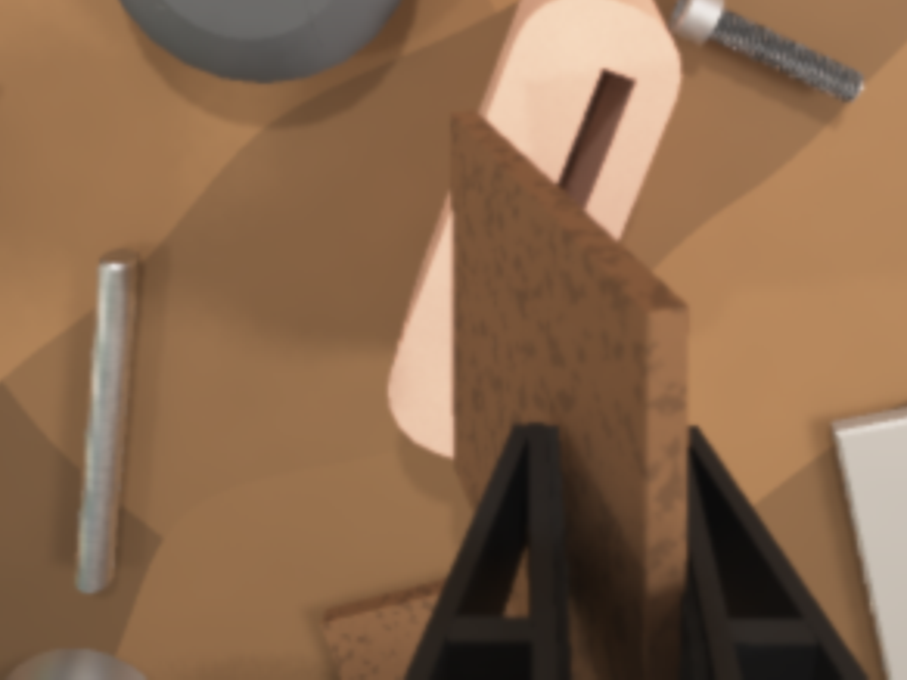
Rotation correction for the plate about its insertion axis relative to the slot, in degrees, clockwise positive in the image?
+20
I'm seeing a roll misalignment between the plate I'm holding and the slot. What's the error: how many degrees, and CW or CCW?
20° CCW
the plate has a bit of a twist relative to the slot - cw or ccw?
ccw
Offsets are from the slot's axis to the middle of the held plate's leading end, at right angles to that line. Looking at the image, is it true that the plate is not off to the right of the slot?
Yes
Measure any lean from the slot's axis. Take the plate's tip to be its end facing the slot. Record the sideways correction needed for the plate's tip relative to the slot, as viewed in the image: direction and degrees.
Right, 20°
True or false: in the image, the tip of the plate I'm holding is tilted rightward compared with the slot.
False
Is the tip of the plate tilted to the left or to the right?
The tip is tilted to the left.
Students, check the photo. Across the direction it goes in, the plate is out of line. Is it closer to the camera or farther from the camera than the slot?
Farther
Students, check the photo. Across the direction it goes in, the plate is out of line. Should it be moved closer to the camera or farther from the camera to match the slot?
Closer
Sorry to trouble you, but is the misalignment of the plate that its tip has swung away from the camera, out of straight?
Yes
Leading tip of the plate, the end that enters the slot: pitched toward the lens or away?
Away
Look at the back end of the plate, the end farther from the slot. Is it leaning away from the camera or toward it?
Toward it
